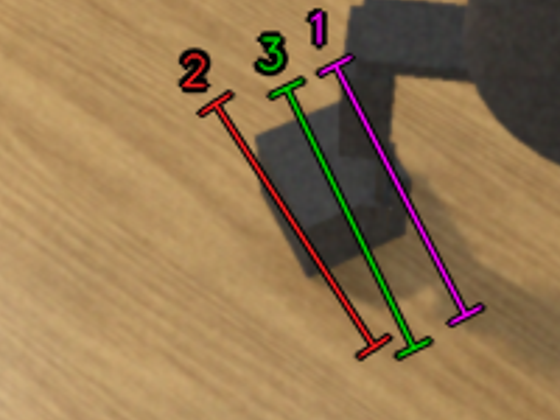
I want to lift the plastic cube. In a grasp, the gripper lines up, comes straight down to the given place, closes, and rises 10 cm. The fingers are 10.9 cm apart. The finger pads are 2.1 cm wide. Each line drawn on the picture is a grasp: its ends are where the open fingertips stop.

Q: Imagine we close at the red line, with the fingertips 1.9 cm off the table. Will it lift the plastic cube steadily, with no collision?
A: Yes.
